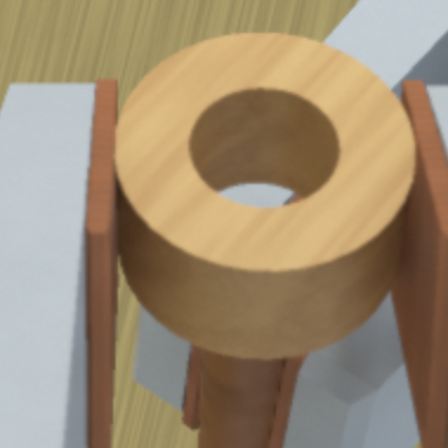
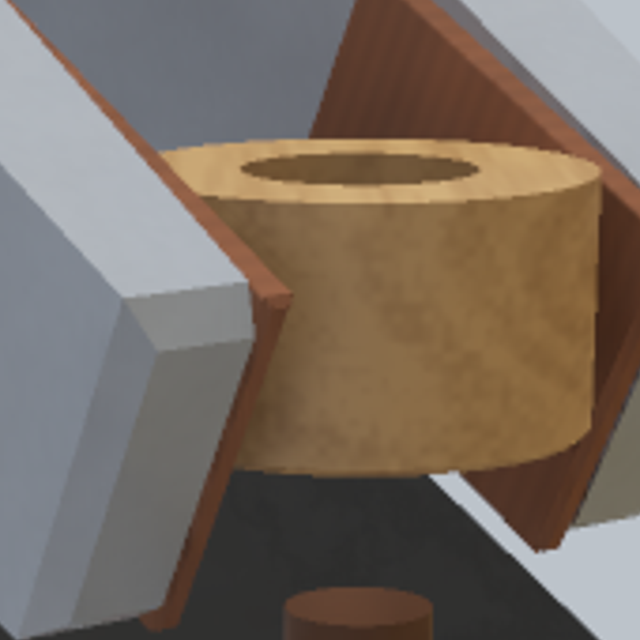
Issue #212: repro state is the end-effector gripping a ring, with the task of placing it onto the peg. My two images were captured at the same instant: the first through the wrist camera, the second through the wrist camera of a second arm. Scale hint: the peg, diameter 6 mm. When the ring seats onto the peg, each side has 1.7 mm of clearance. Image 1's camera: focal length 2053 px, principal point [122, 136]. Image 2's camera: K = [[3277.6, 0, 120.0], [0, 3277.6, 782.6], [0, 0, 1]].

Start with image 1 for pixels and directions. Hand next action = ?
It's lined up and straight, so slide it straight on.
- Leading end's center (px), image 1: [258, 240]
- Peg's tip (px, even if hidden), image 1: [247, 306]
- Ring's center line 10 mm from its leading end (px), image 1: [264, 147]
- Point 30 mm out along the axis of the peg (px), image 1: [267, 16]
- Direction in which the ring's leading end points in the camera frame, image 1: [0.01, 0.62, 0.79]
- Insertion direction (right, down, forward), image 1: [0.01, 0.62, 0.79]
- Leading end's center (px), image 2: [355, 426]
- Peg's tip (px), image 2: [358, 606]
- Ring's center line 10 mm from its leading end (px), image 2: [359, 173]
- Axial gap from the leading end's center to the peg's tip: 7.5 mm
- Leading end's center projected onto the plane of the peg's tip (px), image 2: [353, 608]
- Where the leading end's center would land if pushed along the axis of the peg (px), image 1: [253, 304]
